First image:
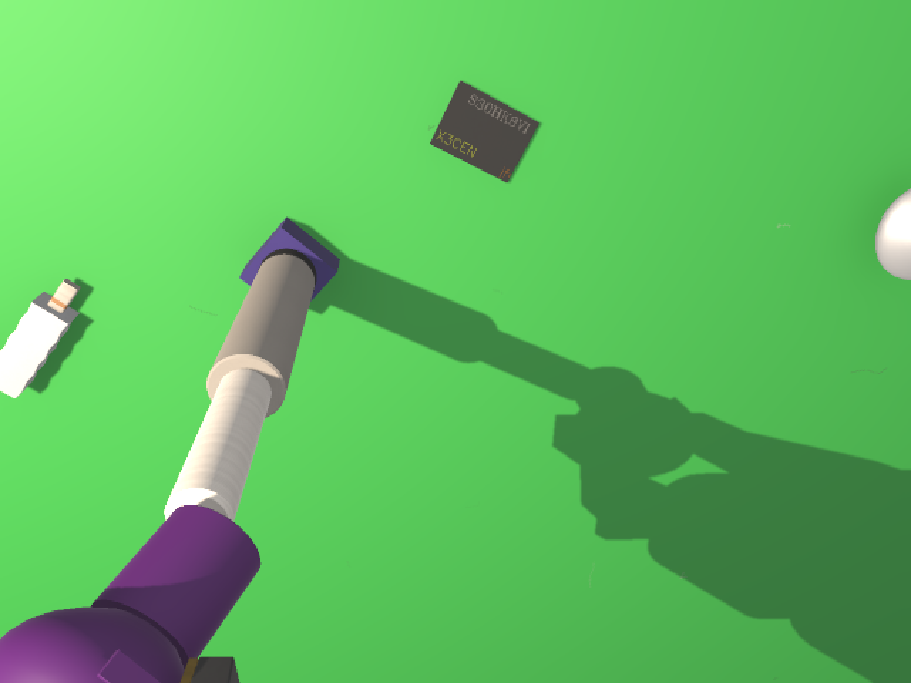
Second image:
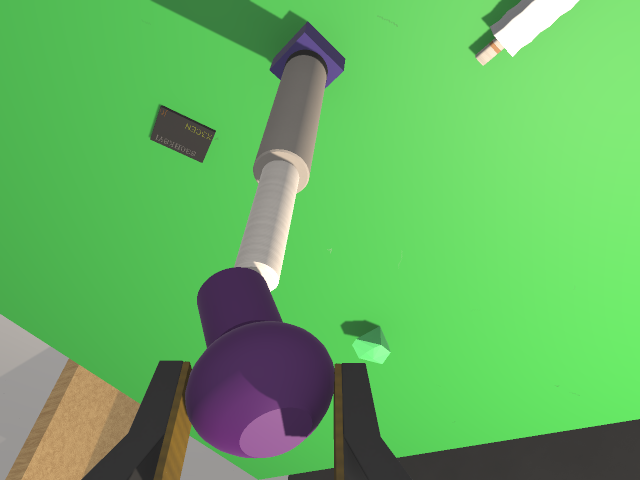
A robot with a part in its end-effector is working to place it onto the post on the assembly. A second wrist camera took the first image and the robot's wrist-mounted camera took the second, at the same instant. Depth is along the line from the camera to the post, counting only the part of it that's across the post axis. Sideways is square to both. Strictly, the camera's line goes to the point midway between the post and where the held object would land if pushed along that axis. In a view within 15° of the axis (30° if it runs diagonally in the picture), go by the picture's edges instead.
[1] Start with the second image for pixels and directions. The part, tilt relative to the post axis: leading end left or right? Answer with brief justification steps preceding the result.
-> Leading end at (233, 295)
30 mm back along its center line: (258, 377)
If it were straight, that would be at (205, 395)
The difference has a component of 47.0 px right
At about 4.38 px/mm, that's 47.0 / 4.38 = 10.7 mm
Its back end leans asin(10.7 / 30) = 21° that way, so its leading end points left
So: Left

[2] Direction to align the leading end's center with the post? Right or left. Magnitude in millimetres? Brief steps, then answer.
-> Leading end at (233, 295), post at (254, 280)
Gap along the axis ≈ 6.4 mm
Pushed straight on, it lands at (237, 278)
Its miss has a component of 17.1 px left
Scale that way ≈ 3.55 px/mm
Offset = 17.1 / 3.55 = 4.8 mm
So: Right, 4.8 mm

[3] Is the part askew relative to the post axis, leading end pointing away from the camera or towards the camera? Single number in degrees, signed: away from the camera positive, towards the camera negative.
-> 16

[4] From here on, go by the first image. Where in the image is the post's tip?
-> (198, 518)

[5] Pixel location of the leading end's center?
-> (216, 541)

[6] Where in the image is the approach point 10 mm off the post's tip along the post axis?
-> (185, 554)

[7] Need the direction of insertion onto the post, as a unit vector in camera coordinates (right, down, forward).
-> [-0.07, -0.45, 0.89]

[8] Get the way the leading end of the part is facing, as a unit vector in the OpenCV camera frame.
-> [0.34, -0.55, 0.76]

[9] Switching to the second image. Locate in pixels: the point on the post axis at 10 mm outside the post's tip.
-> (248, 308)

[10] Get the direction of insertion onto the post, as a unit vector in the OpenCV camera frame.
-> [0.09, -0.69, 0.72]

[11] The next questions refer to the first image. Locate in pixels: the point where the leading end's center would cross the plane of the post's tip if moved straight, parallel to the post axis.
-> (223, 518)
